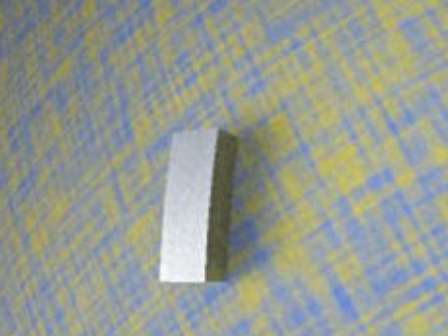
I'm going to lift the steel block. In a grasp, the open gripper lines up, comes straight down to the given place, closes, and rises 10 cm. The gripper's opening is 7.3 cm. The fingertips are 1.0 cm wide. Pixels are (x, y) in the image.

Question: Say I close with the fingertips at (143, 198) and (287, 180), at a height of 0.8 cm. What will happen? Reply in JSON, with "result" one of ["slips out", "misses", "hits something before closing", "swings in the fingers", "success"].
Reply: {"result": "success"}
